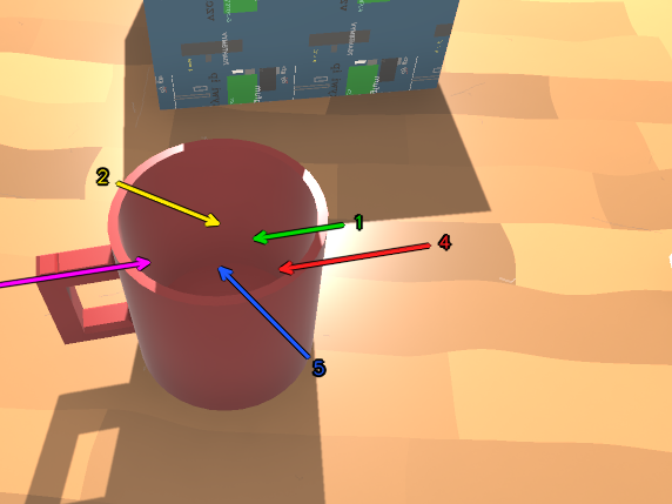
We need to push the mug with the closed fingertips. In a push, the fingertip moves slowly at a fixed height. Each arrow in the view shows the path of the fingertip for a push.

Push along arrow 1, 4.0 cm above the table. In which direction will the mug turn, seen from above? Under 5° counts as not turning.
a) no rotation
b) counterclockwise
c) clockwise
b
